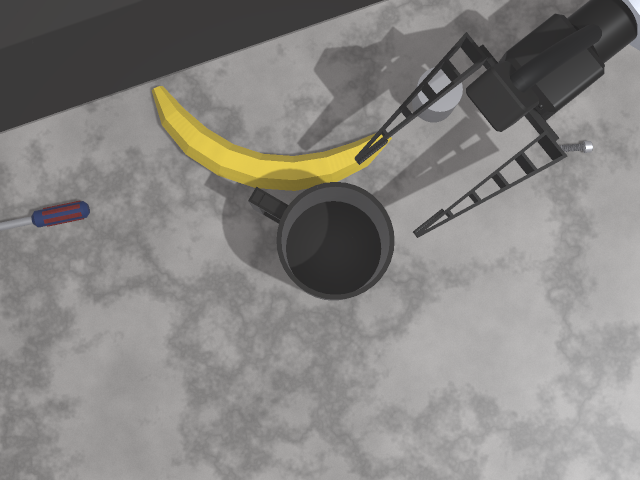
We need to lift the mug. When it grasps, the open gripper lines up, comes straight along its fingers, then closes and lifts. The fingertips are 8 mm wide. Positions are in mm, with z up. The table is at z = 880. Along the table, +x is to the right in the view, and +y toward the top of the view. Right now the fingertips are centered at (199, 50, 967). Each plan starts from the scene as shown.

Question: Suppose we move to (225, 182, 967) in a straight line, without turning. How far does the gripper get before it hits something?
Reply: All the way

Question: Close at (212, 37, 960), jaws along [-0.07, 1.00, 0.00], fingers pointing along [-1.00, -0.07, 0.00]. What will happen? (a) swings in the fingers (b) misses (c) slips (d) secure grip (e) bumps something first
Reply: b
